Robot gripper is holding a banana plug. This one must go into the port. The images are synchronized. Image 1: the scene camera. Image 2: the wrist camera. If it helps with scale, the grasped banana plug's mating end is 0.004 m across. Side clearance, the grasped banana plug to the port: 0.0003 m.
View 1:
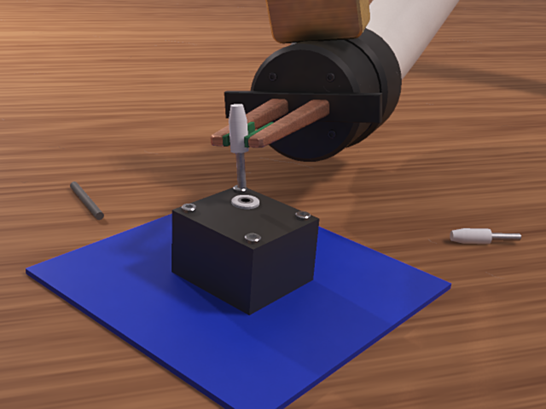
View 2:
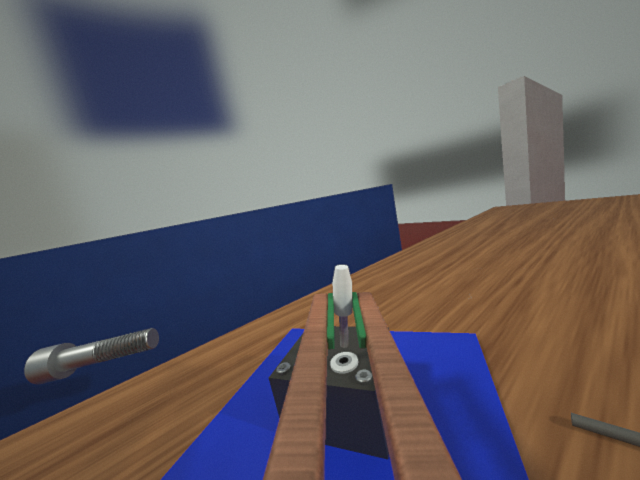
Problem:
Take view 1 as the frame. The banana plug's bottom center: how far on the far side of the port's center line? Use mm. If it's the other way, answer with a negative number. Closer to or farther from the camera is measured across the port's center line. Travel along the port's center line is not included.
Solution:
-1

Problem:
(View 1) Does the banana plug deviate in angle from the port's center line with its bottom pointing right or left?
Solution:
Right

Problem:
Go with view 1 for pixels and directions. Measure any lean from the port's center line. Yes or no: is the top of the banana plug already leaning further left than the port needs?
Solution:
yes

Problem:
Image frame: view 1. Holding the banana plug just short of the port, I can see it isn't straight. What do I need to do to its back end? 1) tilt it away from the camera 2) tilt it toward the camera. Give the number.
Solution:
2

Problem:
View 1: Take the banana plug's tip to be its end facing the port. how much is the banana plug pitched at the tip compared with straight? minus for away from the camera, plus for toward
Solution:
+7°

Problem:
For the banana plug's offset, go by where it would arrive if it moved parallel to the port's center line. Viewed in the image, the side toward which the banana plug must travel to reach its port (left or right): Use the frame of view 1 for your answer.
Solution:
Right

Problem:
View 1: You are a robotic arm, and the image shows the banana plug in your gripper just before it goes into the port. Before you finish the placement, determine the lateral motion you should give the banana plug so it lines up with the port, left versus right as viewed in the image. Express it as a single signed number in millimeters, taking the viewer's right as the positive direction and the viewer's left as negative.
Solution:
+2 mm
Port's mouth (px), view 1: [245, 200]
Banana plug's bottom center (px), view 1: [242, 188]
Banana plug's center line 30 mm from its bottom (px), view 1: [238, 125]
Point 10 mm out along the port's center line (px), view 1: [246, 180]
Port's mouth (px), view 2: [343, 360]
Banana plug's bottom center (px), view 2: [344, 345]
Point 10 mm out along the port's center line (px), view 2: [339, 341]
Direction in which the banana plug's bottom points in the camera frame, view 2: [0.05, 0.97, 0.24]
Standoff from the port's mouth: 6 mm
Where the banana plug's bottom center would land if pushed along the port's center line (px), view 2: [346, 358]
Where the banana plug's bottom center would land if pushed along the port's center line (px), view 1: [241, 200]

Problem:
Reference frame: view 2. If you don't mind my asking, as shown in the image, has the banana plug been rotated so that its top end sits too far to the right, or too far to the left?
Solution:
Its top end sits 8° too far to the right.

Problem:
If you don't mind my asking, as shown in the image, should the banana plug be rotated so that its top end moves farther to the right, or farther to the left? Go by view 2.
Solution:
Its top end should move 8° farther to the left.
